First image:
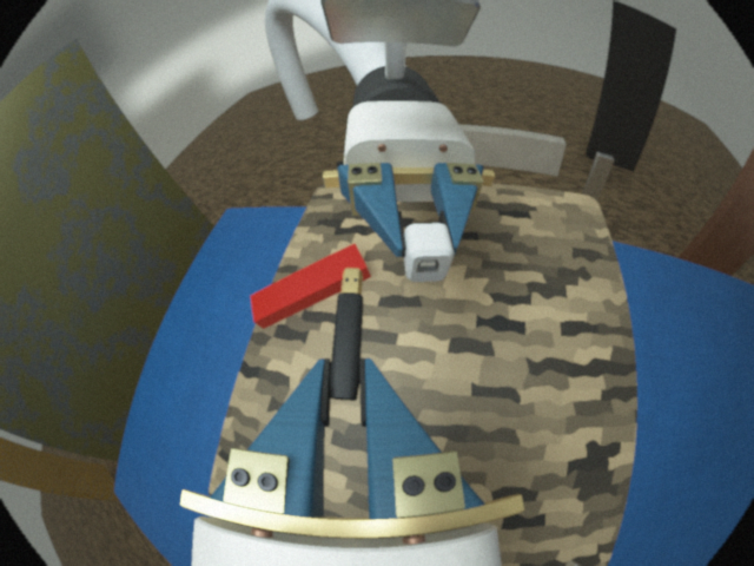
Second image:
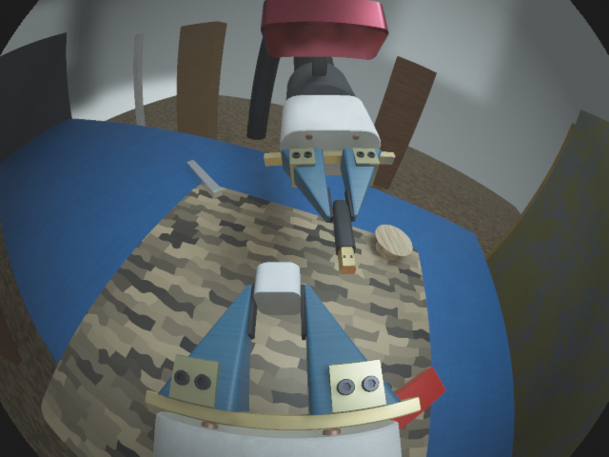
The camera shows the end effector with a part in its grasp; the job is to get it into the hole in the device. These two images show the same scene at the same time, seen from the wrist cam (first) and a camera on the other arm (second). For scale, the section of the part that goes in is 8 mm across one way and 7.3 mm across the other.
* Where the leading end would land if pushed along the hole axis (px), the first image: [353, 271]
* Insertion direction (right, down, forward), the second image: [0.03, 0.69, -0.72]
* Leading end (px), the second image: [348, 270]
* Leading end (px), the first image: [352, 272]
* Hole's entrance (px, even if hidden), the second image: [281, 271]
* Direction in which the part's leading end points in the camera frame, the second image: [-0.03, 0.69, -0.73]
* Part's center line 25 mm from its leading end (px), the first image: [348, 328]
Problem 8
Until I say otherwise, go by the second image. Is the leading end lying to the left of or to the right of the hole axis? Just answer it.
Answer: Right
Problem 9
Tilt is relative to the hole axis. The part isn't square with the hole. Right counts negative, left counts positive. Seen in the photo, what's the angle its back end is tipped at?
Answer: -4°
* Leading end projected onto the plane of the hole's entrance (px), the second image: [348, 271]
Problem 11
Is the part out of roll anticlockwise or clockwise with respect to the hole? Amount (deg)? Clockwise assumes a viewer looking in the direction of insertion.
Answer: 2° clockwise
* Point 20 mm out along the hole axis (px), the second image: [283, 240]
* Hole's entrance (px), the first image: [428, 266]
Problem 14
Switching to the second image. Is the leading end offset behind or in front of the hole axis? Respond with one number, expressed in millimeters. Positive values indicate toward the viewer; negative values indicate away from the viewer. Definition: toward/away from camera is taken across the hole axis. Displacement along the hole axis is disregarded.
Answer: -4.4
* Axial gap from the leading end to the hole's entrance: 0.8 mm
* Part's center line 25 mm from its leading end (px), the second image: [343, 233]
